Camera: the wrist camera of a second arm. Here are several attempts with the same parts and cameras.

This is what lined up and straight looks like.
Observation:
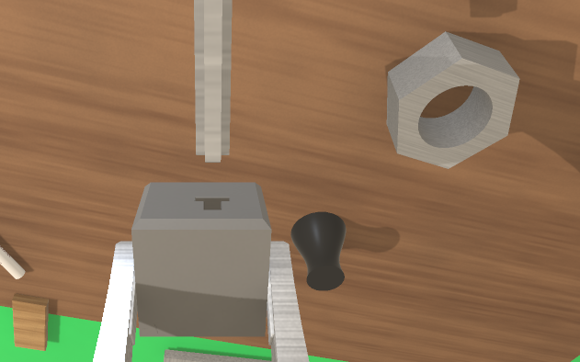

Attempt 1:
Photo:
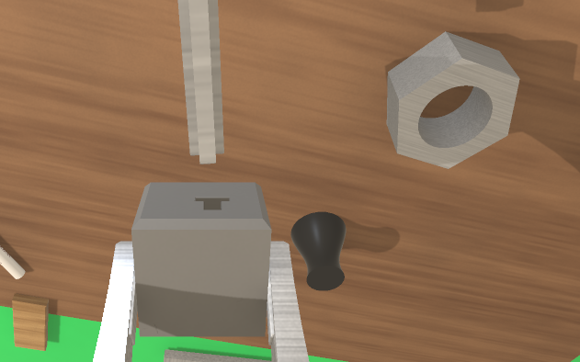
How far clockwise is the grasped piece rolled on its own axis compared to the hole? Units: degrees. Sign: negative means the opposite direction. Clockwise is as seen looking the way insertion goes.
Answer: -2

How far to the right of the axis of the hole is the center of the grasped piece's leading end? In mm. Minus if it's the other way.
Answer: -1

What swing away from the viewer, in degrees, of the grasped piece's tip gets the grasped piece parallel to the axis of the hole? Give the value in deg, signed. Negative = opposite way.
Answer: -4
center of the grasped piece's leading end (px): [207, 157]

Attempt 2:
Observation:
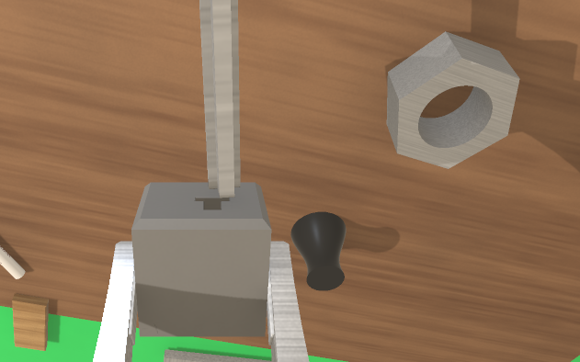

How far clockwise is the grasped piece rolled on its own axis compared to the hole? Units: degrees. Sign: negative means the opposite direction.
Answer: -4

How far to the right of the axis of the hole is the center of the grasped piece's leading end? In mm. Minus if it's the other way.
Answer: +3

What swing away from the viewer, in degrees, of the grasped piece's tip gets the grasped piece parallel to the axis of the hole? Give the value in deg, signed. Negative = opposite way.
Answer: -4
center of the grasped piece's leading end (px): [225, 191]

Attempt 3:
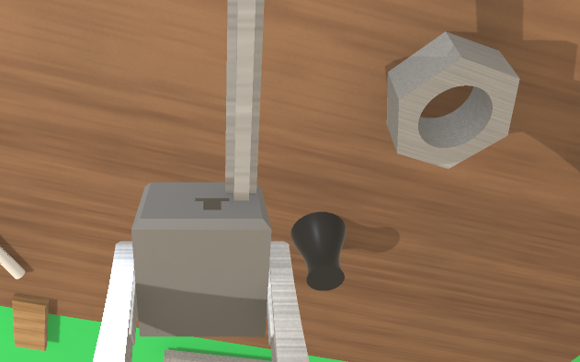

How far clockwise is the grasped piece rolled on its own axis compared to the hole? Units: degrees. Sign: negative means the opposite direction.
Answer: +1

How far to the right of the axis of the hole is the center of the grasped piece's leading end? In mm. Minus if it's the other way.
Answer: +7

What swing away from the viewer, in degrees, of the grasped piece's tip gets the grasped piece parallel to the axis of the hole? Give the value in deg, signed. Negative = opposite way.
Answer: +3
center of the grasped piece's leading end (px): [240, 196]

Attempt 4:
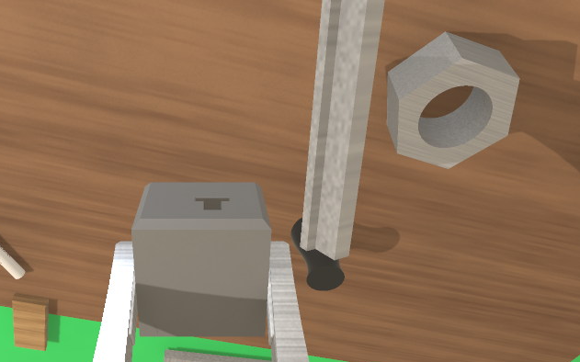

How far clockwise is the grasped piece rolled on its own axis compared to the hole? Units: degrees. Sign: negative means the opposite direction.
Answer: -29

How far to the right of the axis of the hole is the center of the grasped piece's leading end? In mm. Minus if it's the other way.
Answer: +25

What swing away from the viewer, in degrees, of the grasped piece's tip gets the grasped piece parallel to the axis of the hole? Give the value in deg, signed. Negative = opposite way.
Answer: 0
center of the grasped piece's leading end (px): [328, 251]
